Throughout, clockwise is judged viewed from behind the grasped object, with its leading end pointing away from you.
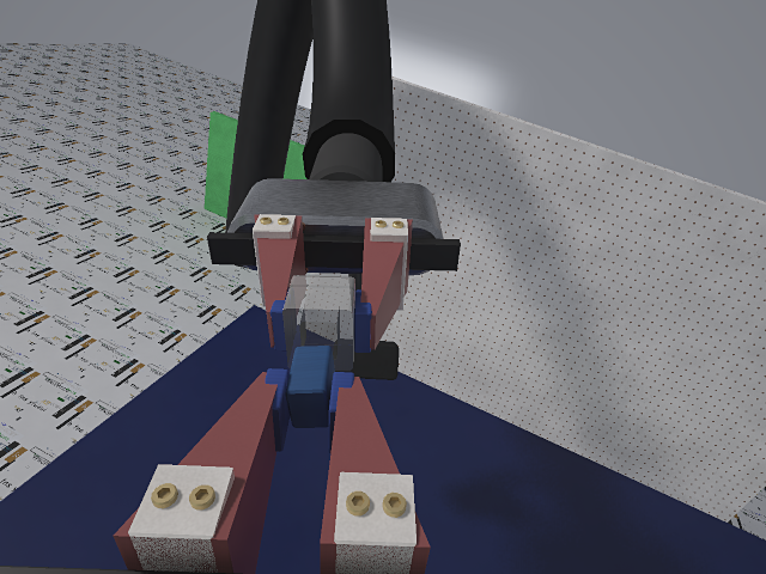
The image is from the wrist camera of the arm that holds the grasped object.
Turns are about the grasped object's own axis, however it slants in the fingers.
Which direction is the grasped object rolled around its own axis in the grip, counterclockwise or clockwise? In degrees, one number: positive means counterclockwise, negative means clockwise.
7
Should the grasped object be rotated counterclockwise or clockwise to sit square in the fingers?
clockwise
